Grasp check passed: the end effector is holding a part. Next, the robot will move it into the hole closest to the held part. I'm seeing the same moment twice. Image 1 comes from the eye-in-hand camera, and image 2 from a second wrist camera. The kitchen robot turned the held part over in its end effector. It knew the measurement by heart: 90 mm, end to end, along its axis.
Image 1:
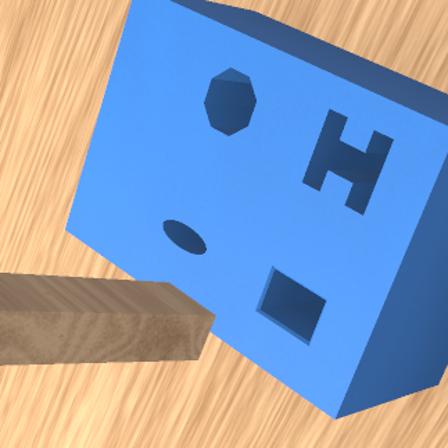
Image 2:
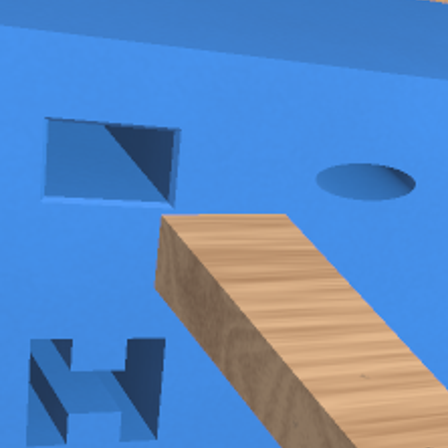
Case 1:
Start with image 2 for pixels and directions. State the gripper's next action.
Tilt the part's tail end 2° left and 7° up in the image, pivoting on its leading end. Move the part 3.0 mm left. Then slide it straight in.
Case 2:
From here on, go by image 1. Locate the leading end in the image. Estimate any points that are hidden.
(183, 320)
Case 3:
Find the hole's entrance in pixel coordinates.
(290, 305)
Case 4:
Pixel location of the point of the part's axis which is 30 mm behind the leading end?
(42, 318)
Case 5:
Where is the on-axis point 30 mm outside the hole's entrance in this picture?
(184, 322)
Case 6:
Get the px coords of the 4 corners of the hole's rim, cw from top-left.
(273, 268), (324, 300), (308, 342), (258, 309)
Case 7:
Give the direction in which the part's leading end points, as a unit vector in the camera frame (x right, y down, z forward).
[0.67, 0.06, 0.74]
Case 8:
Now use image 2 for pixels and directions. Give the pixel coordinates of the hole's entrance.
(111, 164)
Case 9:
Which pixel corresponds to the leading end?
(220, 250)
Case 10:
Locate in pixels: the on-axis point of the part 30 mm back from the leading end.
(356, 408)
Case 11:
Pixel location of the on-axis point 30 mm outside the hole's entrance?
(202, 276)
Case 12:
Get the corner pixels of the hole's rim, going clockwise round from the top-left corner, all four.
(49, 122), (175, 132), (169, 204), (45, 198)
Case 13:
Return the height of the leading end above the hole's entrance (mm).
26.8 mm
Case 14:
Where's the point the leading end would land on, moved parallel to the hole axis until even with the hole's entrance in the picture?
(138, 154)
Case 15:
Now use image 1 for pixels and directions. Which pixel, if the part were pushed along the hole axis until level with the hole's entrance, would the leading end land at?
(277, 305)
